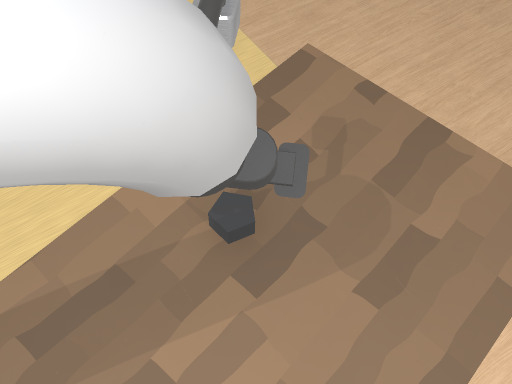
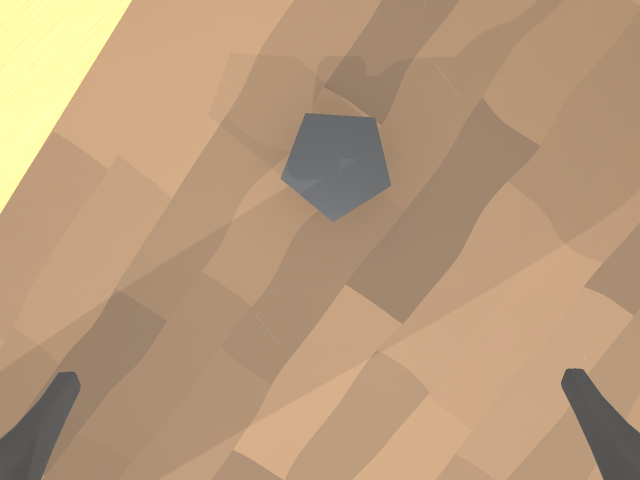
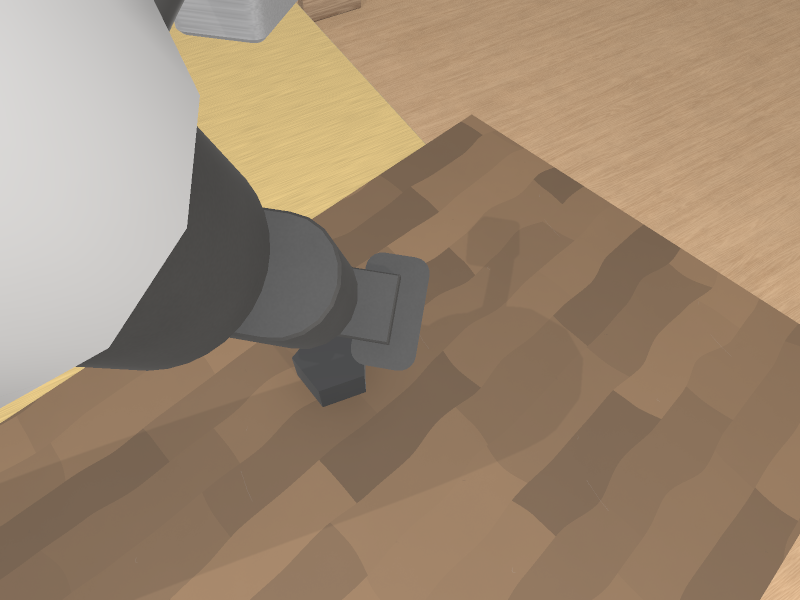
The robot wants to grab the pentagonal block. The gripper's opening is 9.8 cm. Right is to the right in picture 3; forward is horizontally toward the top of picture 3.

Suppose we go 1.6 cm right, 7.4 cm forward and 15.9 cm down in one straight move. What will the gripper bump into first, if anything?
The table
